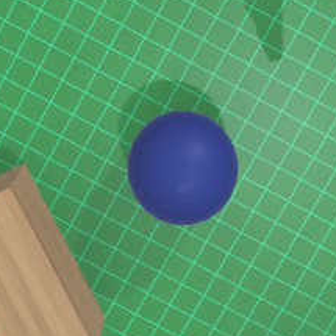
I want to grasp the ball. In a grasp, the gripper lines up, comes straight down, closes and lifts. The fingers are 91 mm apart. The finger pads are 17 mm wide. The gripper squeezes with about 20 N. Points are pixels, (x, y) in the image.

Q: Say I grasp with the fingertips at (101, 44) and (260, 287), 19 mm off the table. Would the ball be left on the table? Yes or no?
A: No
